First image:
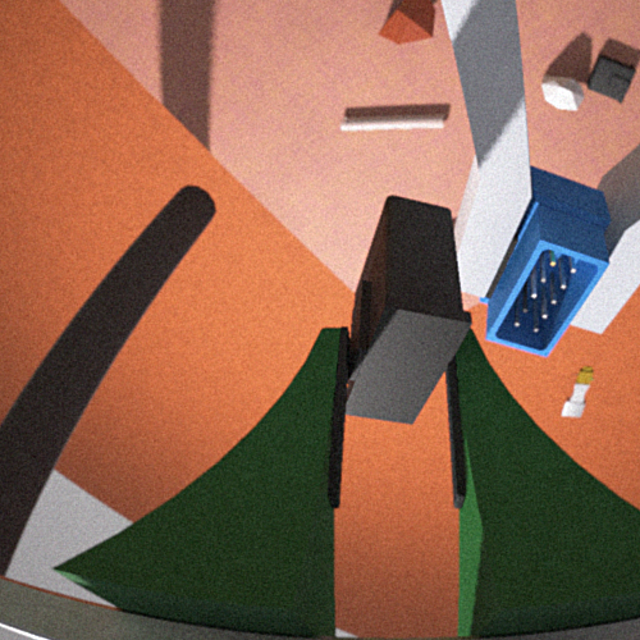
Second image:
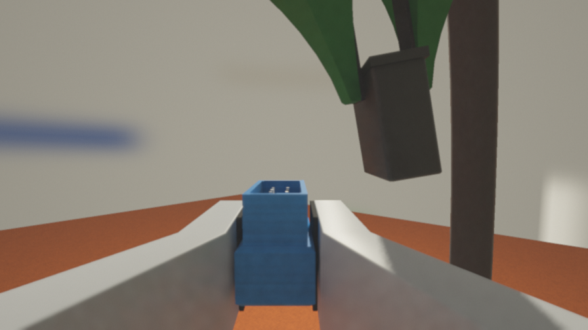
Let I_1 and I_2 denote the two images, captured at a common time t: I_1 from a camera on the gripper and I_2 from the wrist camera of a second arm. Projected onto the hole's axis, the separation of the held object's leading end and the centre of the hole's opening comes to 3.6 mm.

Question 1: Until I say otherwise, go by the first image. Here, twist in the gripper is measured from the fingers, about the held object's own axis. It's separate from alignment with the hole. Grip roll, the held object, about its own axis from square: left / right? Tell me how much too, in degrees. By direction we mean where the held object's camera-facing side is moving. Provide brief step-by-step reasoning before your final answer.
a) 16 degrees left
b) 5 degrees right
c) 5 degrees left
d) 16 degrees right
Across its leading end, its midline runs from (369, 248) to (430, 261)
Square in the fingers, that would run from (368, 254) to (431, 254)
So it's rolled about 16° right
Answer: d
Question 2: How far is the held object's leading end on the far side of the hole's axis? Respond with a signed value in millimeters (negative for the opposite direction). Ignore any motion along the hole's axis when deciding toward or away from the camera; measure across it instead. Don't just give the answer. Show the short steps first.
The first image: leading end at (399, 254), hole at (544, 304)
The second image: leading end at (396, 172), hole at (278, 185)
Let g be the gap along the axis, d the offset away from the first image's camera, and s the offset to the right in the first image
s ≈ -26.6 mm
In the first image it looks -9.7 mm out along the axis: 0.69 g + 0.71 d + 0.14 s = -9.7
In the second image it looks 2.9 mm out along the axis: 0.99 g + 0.13 d - 0.03 s = 2.9
Solving: g = 3.7 mm, d = -12.0 mm
Answer: -12.0
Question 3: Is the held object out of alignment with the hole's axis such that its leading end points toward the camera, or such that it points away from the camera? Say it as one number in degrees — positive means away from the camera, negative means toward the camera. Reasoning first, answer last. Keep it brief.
Leading end at (399, 254)
20 mm back along its center line: (400, 346)
If it were straight, that would be at (377, 340)
The difference has a component of 4.7 px away from the camera
At about 4.63 px/mm, that's 4.7 / 4.63 = 1.0 mm
Its back end leans asin(1.0 / 20) = 3° that way, so its leading end points toward the camera
Answer: -3
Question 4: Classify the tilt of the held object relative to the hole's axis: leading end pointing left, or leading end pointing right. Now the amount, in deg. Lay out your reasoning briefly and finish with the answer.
Leading end at (399, 254)
20 mm back along its center line: (400, 346)
If it were straight, that would be at (377, 340)
The difference has a component of 22.2 px right
At about 6.83 px/mm, that's 22.2 / 6.83 = 3.3 mm
Its back end leans asin(3.3 / 20) = 9° that way, so its leading end points left
Answer: Left, 9 degrees
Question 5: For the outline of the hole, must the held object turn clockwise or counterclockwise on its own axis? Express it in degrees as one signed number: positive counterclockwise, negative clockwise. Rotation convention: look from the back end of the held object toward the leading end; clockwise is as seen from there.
2
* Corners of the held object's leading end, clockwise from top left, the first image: (387, 192), (453, 207), (410, 307), (353, 295)
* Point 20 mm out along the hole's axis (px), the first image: (547, 388)
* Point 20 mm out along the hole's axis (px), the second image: (278, 108)
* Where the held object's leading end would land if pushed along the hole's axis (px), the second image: (396, 187)
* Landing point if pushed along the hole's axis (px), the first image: (403, 242)
